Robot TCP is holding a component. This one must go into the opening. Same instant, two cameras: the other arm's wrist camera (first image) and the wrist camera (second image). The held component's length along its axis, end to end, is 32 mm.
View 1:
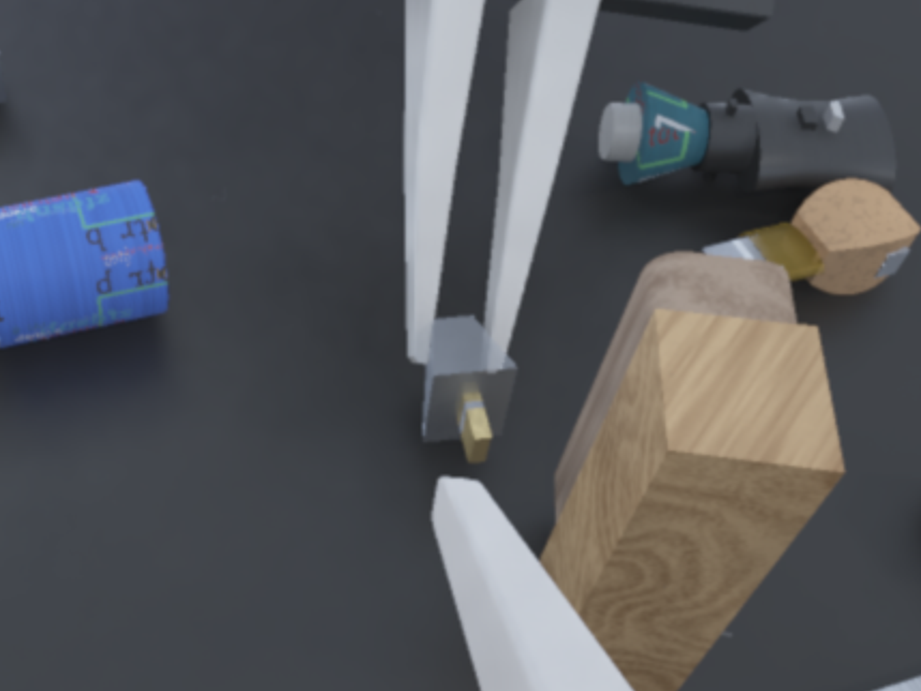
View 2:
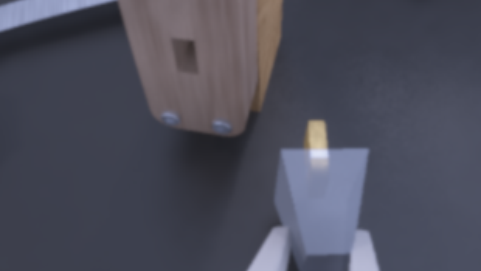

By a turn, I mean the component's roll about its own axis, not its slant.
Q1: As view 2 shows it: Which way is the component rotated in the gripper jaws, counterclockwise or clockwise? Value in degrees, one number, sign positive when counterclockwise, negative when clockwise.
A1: -10
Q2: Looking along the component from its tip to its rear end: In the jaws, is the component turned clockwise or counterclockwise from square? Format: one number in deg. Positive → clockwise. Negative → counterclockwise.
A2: -10
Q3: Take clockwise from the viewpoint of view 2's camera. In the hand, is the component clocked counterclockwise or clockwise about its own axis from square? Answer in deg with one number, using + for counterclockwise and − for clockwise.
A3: -10
